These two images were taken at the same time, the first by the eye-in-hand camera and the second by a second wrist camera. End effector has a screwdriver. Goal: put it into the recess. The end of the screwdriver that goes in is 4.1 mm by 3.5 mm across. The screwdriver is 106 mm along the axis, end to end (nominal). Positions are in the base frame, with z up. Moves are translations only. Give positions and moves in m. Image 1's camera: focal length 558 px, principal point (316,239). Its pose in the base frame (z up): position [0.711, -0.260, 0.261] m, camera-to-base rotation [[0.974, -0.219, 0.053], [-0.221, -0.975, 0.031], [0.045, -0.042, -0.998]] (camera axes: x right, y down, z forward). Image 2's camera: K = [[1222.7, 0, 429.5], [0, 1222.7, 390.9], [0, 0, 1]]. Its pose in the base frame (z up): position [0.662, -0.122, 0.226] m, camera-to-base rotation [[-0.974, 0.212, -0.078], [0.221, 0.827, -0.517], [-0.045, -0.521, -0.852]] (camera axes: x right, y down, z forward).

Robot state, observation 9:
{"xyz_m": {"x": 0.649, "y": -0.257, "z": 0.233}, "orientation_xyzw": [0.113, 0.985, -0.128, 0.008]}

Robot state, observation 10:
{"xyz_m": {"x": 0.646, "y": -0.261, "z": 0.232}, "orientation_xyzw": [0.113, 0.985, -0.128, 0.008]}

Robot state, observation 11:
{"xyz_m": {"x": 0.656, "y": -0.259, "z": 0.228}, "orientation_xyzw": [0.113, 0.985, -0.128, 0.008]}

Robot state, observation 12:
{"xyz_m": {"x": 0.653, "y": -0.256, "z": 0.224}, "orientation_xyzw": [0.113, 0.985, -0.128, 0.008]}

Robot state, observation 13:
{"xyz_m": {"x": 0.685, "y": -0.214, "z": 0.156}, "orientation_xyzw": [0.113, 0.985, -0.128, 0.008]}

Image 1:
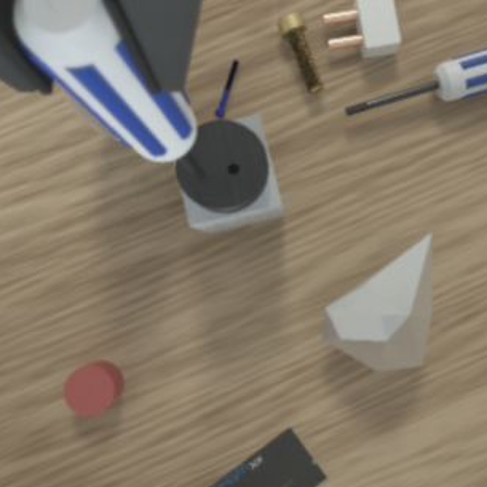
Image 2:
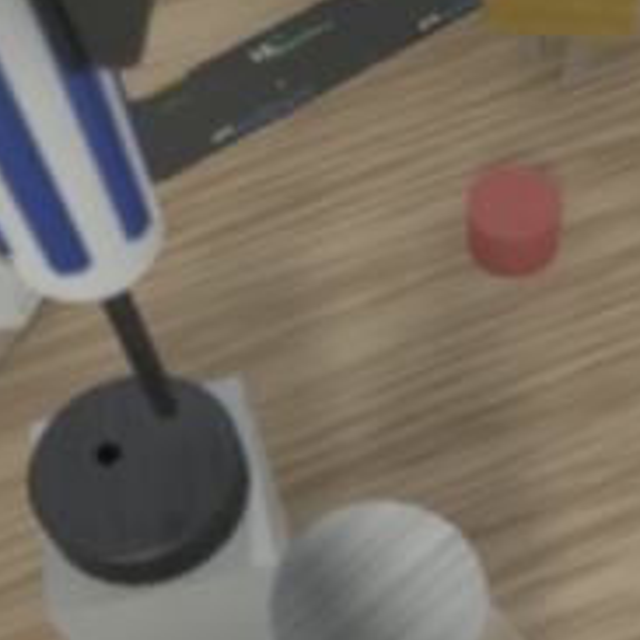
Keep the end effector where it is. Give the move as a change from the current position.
{"x": 0.000, "y": 0.000, "z": 0.000}
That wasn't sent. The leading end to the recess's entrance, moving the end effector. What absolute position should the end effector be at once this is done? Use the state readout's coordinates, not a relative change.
{"x": 0.696, "y": -0.213, "z": 0.149}
